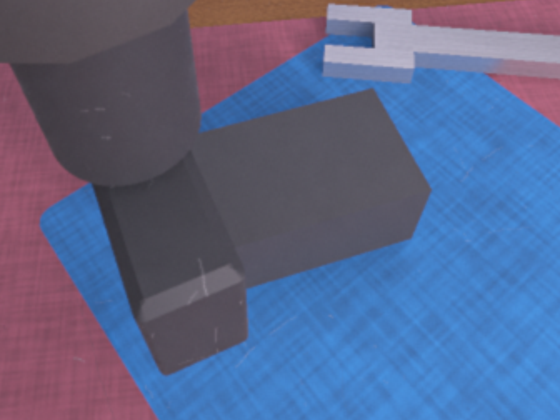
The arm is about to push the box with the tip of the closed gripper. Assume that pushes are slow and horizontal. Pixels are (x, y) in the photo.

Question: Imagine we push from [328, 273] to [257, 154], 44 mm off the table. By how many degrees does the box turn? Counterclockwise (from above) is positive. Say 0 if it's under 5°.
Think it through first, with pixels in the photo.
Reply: In the photo, it goes mostly up.
The center of mass is at [297, 190]. Projected to the push's height, it's at [298, 170].
The push's line passes left of the center of mass.
Pushing up, left of the center of mass, turns it clockwise.
Answer: -31
